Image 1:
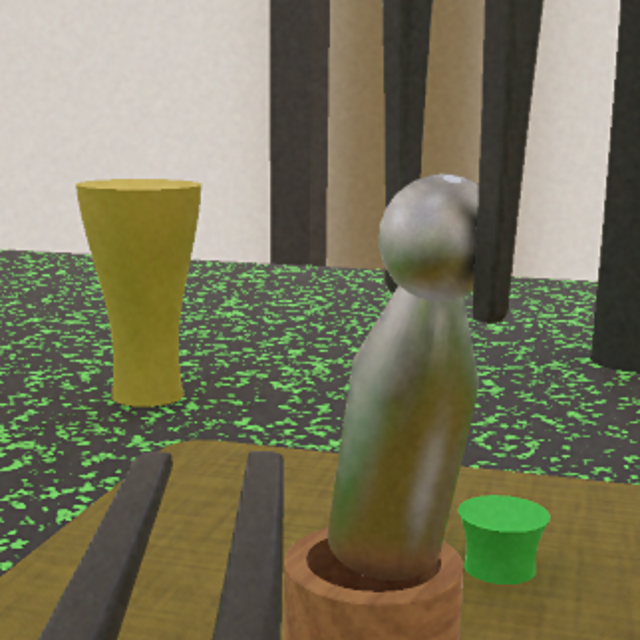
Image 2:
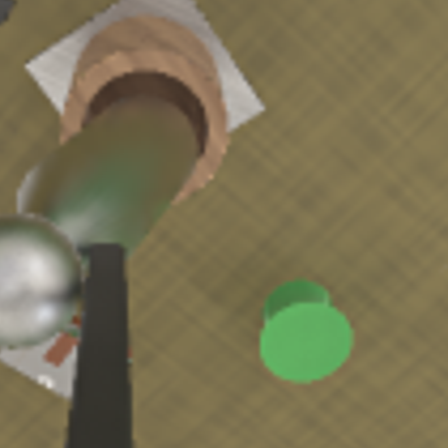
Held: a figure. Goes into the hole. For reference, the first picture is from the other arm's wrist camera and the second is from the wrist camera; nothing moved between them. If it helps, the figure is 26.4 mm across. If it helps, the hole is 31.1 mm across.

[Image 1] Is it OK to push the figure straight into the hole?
No. Tilt the figure's rear end 7 deg to the left and 16 deg further from the camera, pivoting on its leading end. Shift the figure 2.2 mm to the left. Then slide it straight in.
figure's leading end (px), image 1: [383, 541]
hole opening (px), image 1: [373, 559]
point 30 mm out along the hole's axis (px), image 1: [377, 436]
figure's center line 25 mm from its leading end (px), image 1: [400, 454]
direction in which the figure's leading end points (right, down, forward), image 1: [-0.11, 0.83, 0.54]
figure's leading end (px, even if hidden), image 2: [145, 146]
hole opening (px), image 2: [145, 131]
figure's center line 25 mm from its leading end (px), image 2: [111, 181]
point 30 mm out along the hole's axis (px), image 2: [144, 178]
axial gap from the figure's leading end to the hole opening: 3.9 mm
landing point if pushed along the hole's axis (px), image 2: [145, 141]
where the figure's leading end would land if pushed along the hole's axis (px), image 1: [383, 557]

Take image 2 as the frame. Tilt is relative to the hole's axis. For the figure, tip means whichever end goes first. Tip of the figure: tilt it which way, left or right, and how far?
17° to the left
